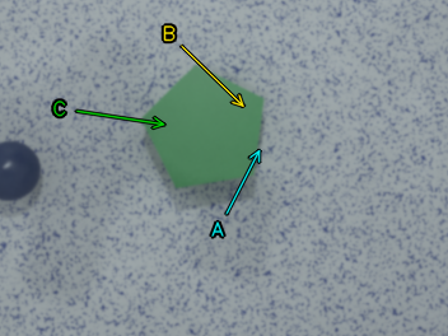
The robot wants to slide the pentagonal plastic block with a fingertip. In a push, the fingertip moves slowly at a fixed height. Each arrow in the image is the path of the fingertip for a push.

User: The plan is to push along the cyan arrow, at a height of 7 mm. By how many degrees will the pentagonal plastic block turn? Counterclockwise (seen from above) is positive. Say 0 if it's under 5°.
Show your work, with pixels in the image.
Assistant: The push goes from (226, 213) to (259, 150).
In the image, it goes mostly up.
The center of mass is at (206, 130).
The push's line passes right of the center of mass.
Pushing up, right of the center of mass, turns it counterclockwise.
Answer: 38
